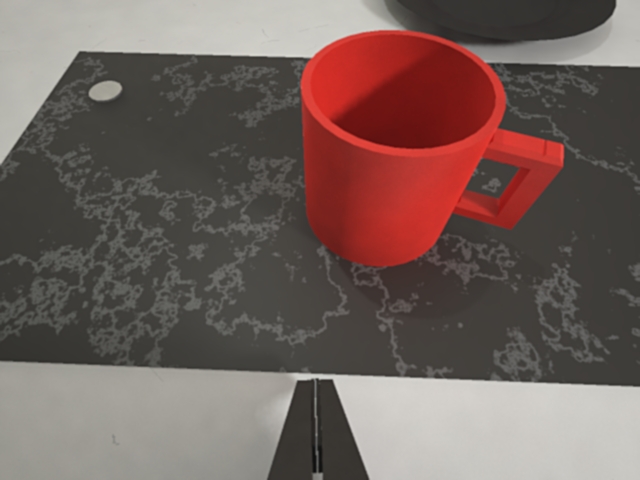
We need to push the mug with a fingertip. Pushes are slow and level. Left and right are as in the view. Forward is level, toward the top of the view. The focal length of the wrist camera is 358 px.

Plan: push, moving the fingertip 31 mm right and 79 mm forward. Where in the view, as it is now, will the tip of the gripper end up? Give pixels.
(378, 223)

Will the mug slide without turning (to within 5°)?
Yes.
